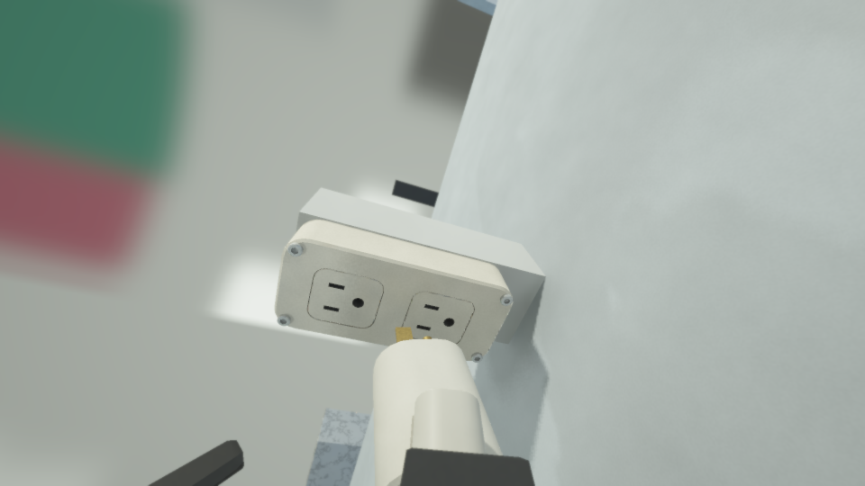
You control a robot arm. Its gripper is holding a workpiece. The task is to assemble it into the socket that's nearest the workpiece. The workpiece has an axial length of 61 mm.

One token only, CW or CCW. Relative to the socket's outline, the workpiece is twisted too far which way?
CCW
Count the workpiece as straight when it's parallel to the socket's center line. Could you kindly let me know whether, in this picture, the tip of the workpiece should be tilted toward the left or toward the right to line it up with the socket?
The tip should be tilted toward the right.
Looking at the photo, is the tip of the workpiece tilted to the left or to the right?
To the left.
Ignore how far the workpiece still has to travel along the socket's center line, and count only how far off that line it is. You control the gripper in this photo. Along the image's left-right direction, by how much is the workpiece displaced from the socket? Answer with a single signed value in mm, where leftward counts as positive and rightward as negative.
+12 mm
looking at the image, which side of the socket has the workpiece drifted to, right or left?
left
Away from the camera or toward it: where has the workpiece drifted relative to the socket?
Toward it
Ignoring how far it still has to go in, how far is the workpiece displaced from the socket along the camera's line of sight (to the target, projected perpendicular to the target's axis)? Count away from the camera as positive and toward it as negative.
-5 mm
